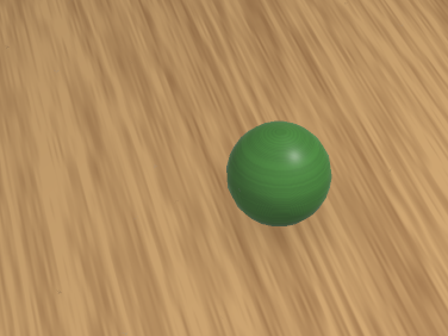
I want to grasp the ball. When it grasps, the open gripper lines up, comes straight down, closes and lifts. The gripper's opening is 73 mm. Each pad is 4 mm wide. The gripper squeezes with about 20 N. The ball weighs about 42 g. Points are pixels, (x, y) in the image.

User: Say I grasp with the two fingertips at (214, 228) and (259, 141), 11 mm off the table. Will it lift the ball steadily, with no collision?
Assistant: No
